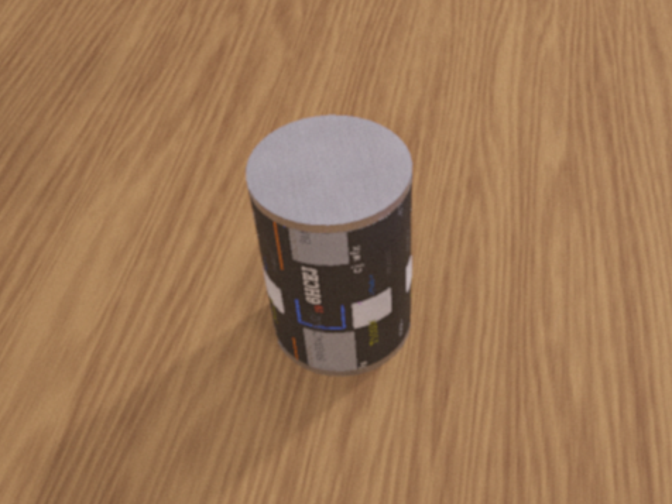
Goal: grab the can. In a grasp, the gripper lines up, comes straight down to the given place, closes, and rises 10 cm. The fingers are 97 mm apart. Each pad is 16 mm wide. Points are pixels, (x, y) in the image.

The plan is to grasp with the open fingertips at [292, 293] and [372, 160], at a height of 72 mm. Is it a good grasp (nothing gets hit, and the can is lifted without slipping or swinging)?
Yes
